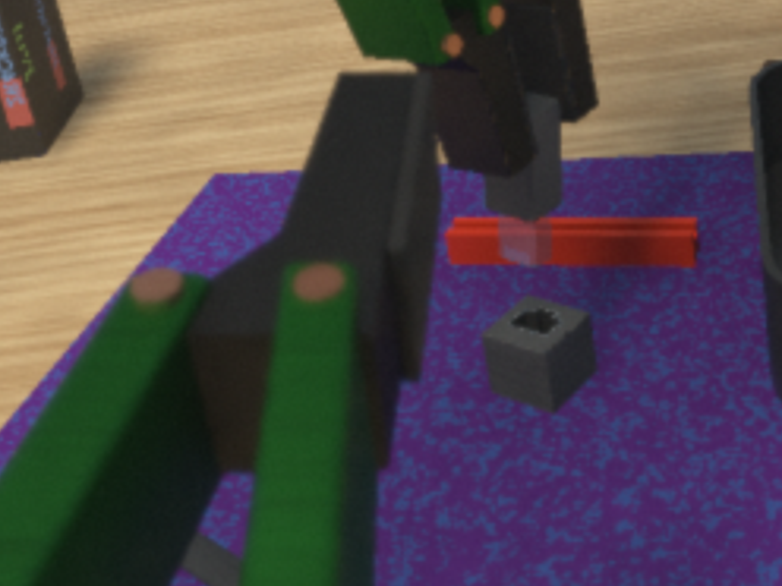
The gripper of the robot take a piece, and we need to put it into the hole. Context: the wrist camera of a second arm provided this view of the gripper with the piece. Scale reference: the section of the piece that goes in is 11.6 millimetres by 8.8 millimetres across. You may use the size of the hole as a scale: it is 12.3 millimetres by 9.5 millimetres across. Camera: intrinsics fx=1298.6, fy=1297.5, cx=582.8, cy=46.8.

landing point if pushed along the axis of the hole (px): [535, 320]
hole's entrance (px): [535, 322]
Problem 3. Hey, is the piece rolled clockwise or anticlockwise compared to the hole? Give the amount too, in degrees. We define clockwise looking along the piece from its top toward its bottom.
Unclear from this view: probably between 21° clockwise and 9° anticlockwise. A closer look or another angle would help.
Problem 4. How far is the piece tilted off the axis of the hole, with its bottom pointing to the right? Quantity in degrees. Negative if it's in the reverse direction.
-6
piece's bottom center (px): [526, 258]
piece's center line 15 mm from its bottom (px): [523, 205]
